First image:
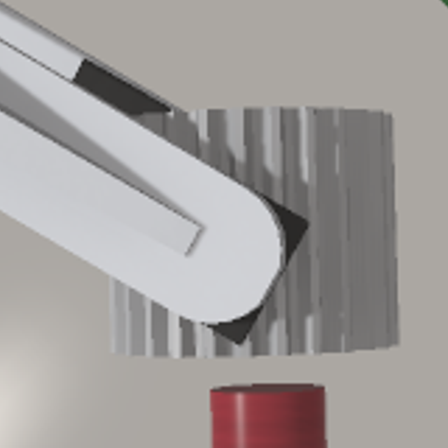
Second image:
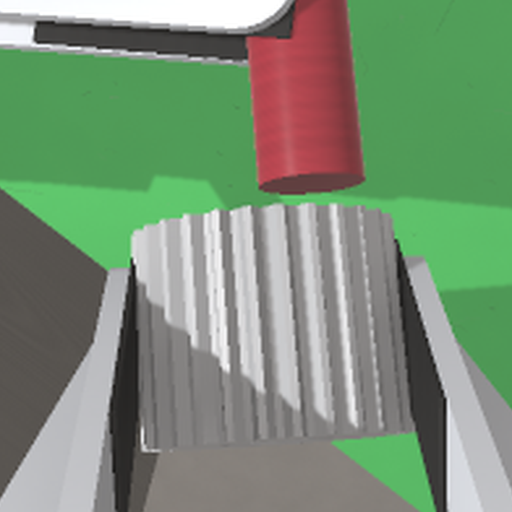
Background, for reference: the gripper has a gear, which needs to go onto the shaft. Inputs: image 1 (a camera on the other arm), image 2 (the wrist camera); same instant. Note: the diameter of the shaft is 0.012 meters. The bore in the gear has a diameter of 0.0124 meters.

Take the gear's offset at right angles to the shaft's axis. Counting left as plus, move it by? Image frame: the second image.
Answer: -6.0 mm
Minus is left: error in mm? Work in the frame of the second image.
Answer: -6.0 mm
